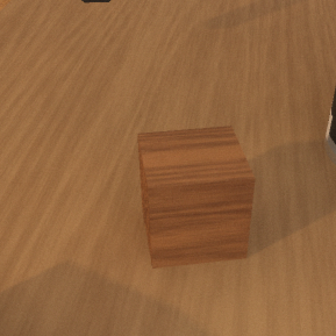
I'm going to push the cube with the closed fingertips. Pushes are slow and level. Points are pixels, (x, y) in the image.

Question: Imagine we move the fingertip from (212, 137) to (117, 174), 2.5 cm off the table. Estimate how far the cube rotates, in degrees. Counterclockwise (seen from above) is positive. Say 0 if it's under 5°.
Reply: 22
